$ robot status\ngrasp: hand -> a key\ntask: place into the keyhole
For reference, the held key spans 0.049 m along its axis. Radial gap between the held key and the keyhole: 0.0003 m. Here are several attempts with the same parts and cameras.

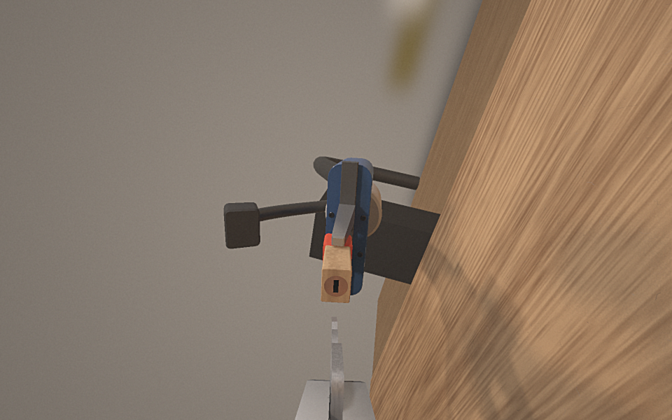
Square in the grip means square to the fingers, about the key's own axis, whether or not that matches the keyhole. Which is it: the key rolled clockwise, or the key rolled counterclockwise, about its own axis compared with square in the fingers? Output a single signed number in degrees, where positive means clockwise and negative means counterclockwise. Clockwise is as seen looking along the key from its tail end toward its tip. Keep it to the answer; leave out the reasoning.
1

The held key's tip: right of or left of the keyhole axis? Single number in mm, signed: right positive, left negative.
-0.2

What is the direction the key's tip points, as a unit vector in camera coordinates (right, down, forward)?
[-0.02, -0.09, 1.00]

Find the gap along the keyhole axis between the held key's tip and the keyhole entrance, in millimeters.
26.4

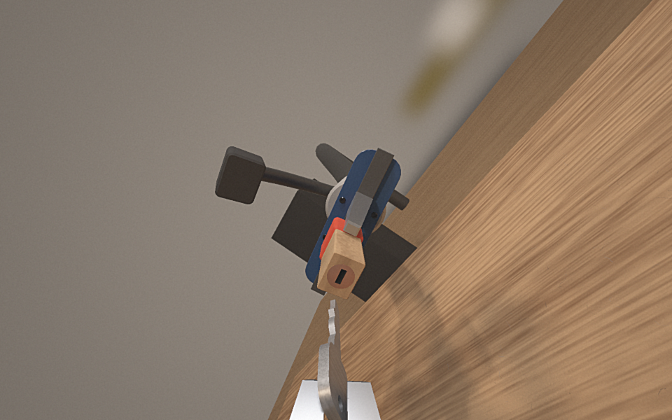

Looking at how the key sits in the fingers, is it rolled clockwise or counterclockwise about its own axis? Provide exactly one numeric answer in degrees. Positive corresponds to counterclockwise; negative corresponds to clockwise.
21

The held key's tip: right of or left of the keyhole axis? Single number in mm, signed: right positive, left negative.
-3.0

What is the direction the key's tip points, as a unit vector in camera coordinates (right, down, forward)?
[-0.02, -0.31, 0.95]

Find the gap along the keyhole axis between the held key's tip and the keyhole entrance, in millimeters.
9.6

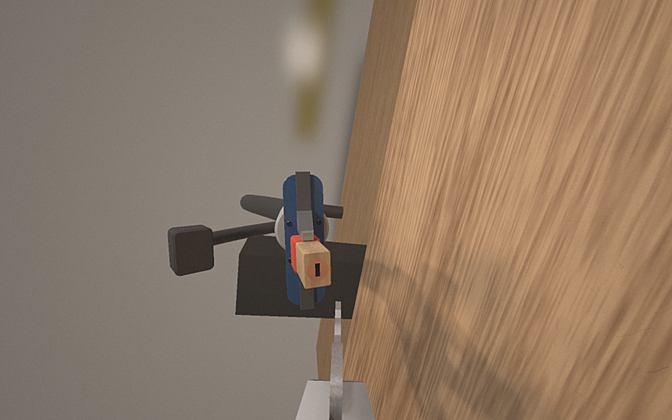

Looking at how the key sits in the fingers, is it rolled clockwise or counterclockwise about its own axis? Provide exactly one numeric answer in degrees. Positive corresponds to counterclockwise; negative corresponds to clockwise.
0

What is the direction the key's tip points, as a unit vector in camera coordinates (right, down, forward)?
[0.02, -0.29, 0.96]

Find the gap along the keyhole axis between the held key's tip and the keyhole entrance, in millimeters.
40.4

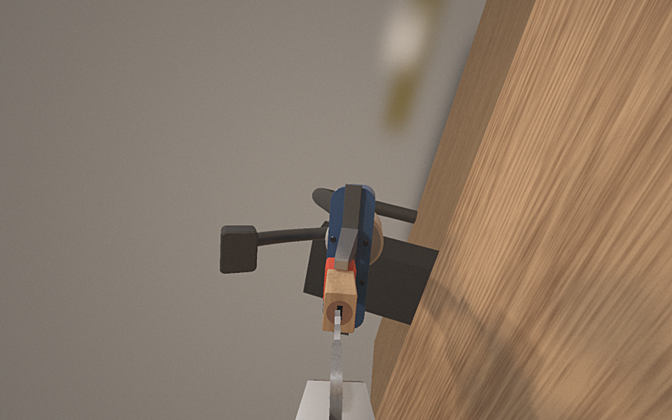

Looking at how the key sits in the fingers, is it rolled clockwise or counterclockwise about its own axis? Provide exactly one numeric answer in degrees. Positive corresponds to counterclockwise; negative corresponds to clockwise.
0

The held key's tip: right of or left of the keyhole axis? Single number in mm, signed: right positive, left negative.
-0.9

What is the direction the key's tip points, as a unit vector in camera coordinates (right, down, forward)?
[0.02, -0.18, 0.98]

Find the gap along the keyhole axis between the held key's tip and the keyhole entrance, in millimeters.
11.9

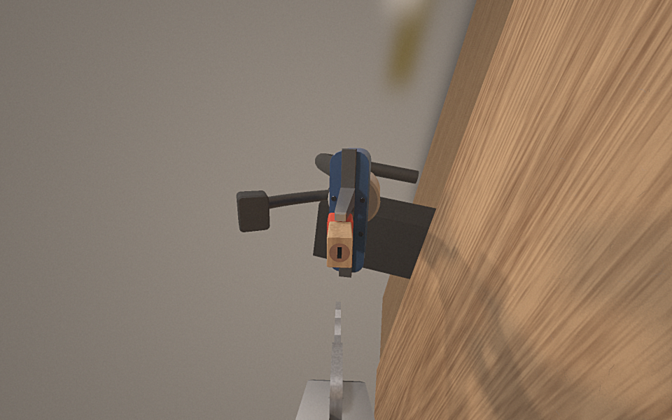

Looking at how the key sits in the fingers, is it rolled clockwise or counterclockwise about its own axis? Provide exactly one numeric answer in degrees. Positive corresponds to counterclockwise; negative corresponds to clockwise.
0

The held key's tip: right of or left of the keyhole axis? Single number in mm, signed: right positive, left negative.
0.0

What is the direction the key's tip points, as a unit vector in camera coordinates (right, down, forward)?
[0.02, -0.29, 0.96]

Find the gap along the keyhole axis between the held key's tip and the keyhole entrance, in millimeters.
51.5

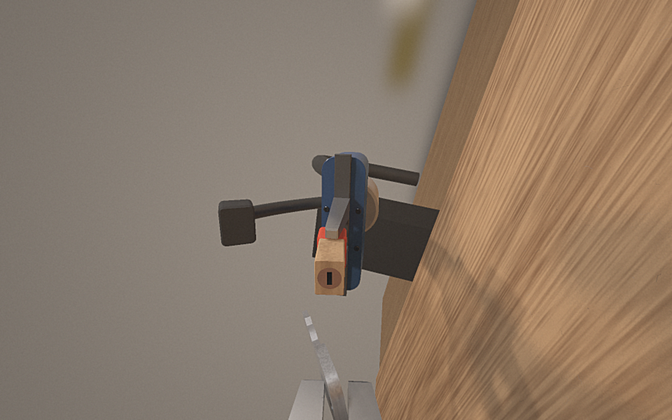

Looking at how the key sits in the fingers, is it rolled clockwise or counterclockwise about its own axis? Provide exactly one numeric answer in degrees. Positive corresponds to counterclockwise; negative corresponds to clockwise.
11

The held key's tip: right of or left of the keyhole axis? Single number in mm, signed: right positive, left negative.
-9.7

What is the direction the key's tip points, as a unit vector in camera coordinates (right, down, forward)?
[-0.33, -0.20, 0.93]

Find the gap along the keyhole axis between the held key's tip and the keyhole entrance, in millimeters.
27.6

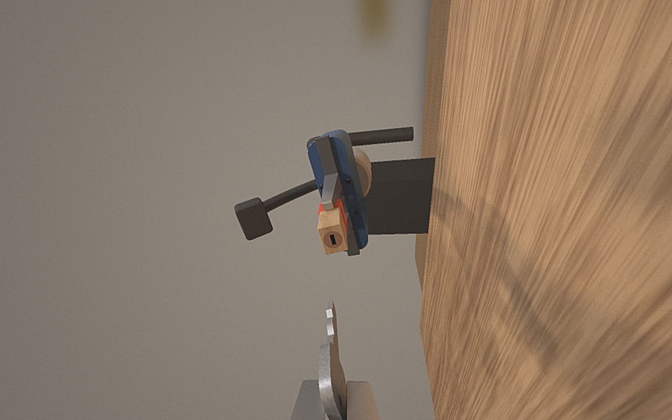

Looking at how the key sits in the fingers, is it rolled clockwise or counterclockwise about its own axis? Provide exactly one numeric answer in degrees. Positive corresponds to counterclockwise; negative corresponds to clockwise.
18

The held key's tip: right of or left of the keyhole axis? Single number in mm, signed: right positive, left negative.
-0.9

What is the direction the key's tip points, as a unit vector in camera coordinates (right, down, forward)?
[-0.05, -0.30, 0.95]

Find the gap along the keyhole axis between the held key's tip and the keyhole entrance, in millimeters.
65.1
